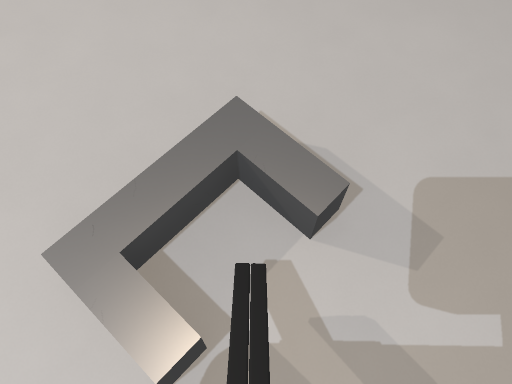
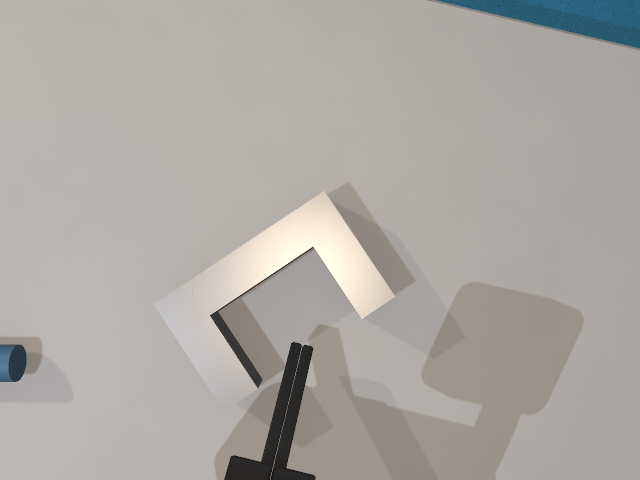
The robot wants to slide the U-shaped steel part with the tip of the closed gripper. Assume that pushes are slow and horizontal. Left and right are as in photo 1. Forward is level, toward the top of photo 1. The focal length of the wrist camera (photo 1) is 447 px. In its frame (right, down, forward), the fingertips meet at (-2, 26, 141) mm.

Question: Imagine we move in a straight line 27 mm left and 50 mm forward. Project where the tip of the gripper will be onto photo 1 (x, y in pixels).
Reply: (178, 139)

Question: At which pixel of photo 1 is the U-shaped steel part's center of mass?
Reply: (193, 218)

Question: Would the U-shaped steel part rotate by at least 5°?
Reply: Yes

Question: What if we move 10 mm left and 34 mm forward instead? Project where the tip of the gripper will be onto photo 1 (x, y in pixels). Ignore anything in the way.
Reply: (223, 179)

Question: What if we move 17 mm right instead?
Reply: (304, 273)
